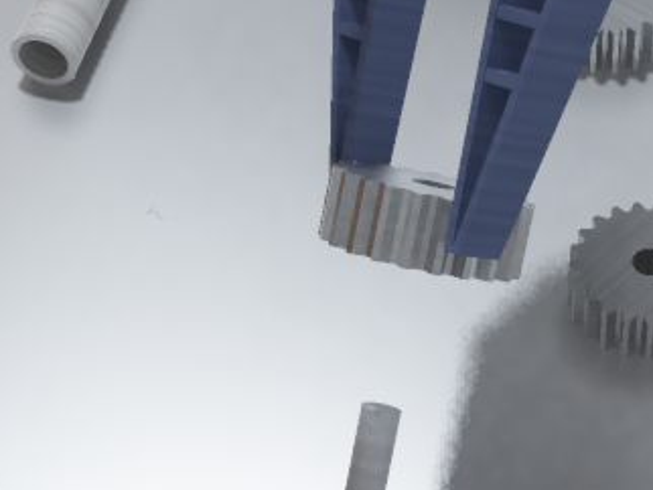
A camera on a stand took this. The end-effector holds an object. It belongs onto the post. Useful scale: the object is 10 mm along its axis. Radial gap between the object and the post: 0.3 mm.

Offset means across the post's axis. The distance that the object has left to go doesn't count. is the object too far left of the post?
no
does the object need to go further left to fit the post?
yes
